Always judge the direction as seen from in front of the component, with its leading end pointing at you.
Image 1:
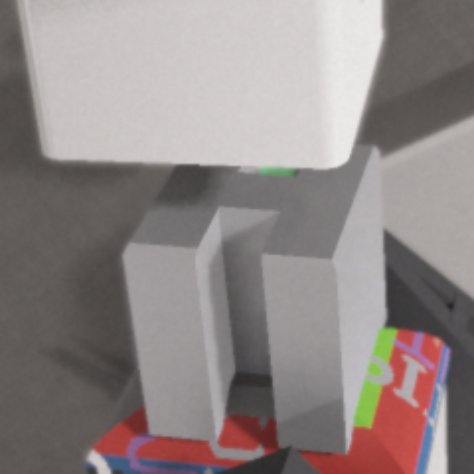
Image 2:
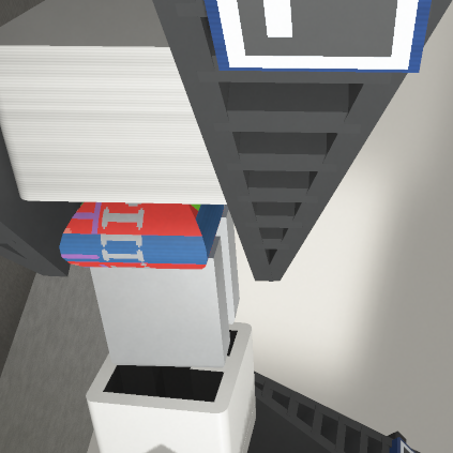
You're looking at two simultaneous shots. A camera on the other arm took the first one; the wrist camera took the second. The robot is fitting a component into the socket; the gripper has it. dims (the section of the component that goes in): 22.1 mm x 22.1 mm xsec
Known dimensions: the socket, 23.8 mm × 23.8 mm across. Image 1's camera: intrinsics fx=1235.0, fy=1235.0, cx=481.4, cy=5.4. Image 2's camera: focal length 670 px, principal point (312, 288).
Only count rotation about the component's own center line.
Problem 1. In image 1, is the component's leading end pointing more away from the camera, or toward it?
toward

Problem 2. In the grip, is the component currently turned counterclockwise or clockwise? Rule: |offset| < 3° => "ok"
ok
